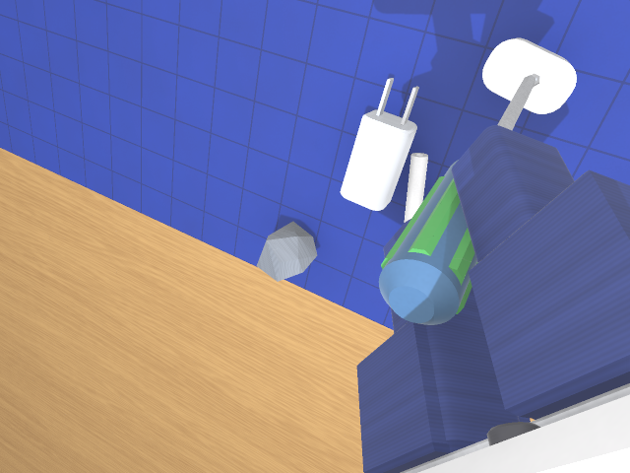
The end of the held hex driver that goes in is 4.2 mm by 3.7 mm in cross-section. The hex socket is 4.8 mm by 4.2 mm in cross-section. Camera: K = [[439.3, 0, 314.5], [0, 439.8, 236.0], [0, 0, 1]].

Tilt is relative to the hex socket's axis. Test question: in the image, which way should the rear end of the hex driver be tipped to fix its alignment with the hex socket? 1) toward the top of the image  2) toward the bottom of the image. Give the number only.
1

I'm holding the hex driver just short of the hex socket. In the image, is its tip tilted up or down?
Up

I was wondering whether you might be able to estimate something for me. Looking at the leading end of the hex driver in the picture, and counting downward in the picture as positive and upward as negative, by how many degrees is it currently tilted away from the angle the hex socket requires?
-11°

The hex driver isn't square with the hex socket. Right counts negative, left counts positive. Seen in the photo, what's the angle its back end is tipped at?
5°

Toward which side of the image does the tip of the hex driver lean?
Right

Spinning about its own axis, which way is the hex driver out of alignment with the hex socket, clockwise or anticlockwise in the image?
It's out clockwise.

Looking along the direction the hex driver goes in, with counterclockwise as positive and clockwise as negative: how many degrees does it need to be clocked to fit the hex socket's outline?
8°

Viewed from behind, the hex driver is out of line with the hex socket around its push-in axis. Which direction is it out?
Clockwise

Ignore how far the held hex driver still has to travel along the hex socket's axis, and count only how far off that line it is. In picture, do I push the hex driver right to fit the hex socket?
Yes

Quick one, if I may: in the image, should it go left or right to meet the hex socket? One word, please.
right
